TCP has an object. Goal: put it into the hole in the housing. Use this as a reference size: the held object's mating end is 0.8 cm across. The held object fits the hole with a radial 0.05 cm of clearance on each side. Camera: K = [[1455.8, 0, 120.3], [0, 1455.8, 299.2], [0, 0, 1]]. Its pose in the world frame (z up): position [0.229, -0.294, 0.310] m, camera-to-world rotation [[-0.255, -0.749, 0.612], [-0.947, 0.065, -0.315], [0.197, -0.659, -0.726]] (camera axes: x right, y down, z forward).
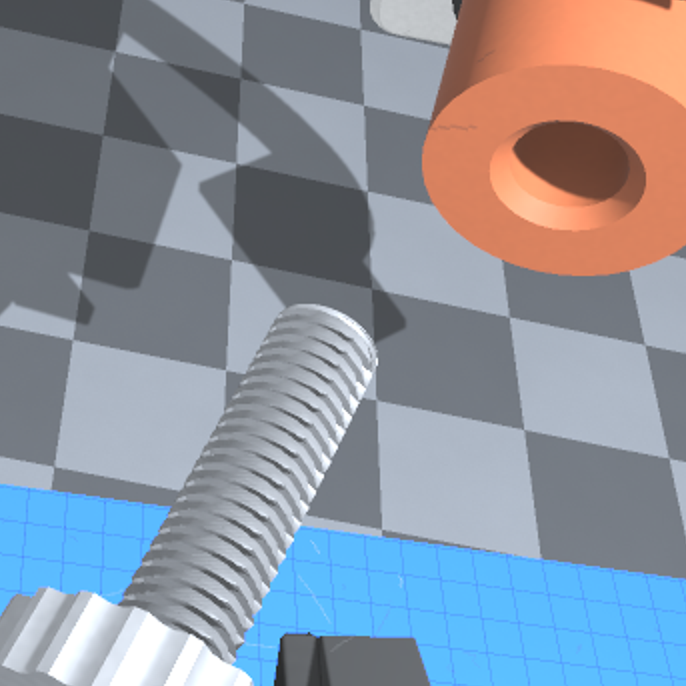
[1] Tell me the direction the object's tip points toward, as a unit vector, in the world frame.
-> [0.75, -0.65, 0.13]
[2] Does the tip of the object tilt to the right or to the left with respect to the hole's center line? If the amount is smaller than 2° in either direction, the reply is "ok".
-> right
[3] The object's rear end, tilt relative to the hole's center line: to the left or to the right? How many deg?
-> left, 9°
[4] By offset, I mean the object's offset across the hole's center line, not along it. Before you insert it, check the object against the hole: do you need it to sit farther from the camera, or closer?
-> Farther
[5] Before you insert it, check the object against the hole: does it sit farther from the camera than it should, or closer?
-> Closer
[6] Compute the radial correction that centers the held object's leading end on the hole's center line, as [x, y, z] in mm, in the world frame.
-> [-7.6, -11.9, 1.3]
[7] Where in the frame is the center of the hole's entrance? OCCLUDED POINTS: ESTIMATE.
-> (566, 177)
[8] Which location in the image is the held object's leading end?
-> (326, 341)
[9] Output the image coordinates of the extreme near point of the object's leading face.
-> (331, 306)
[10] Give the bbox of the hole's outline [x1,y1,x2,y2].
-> [506, 134, 627, 218]
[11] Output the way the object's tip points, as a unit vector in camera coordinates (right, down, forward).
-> [0.45, -0.69, 0.57]
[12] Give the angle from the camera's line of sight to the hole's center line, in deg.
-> 44°
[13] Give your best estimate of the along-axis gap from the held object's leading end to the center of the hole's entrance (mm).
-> 22.3 mm
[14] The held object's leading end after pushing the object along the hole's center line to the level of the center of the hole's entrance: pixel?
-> (388, 127)
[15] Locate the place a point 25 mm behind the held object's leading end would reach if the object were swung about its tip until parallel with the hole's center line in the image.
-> (233, 658)
